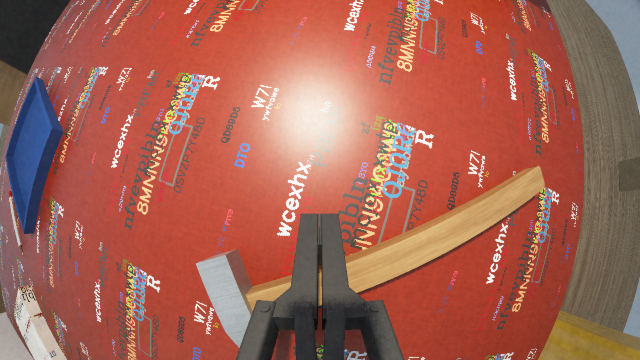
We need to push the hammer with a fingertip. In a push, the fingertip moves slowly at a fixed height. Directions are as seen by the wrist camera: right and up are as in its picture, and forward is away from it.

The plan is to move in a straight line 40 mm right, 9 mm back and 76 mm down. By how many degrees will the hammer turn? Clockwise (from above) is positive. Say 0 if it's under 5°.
52

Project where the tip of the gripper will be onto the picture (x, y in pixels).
(384, 341)

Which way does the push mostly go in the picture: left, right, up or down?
down

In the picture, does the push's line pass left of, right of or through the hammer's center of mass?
Right of it

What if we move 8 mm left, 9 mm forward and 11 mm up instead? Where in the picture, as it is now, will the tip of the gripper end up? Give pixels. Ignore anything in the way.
(306, 203)

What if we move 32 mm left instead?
(263, 223)
